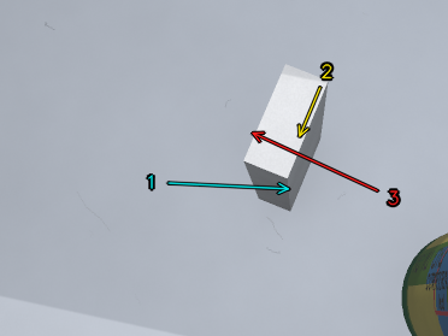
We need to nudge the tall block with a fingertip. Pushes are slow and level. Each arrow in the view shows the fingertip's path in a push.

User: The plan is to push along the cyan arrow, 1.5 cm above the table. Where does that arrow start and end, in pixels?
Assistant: From (168, 183) to (288, 188)

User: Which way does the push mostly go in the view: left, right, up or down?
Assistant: right

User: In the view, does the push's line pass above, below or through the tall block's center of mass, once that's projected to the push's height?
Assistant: Below it

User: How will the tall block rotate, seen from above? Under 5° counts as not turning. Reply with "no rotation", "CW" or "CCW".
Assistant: CCW
